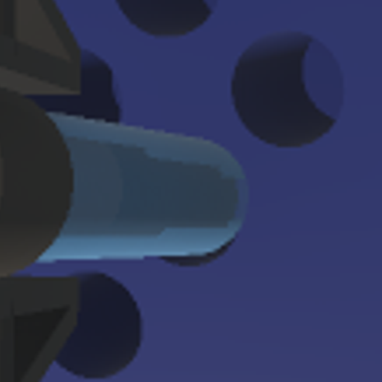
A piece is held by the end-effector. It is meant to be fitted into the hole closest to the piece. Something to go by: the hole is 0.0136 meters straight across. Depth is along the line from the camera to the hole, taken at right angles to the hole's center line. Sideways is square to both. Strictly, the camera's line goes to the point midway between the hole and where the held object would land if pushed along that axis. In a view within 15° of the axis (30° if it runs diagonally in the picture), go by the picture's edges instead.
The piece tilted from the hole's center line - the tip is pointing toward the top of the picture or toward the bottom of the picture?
Down

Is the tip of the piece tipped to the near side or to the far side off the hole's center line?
Far side

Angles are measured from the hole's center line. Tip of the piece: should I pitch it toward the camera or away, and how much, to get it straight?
Toward, 5°

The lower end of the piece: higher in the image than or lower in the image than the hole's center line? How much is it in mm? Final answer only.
Higher, 1.1 mm

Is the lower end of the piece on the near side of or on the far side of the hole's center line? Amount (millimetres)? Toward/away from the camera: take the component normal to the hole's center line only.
Near side, 5.7 mm

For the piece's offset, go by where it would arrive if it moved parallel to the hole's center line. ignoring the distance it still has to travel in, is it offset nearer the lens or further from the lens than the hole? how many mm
nearer the lens, 5.7 mm

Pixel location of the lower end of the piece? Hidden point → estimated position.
(195, 196)

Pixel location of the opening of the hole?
(186, 210)

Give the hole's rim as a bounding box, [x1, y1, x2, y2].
[132, 154, 240, 266]

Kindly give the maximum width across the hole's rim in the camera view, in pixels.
114 px

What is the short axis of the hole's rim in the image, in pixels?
106 px

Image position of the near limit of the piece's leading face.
(241, 177)

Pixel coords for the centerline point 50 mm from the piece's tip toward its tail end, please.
(18, 184)

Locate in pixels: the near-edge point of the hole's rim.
(235, 189)

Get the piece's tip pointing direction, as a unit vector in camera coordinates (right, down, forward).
[0.25, -0.02, 0.97]

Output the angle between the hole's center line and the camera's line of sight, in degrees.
21 degrees

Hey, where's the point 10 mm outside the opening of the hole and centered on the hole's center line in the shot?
(157, 223)

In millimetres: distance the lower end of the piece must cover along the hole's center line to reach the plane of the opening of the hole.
10.7 mm

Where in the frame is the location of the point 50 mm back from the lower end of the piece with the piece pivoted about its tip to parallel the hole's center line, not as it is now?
(7, 275)

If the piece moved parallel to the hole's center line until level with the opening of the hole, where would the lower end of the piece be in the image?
(224, 184)
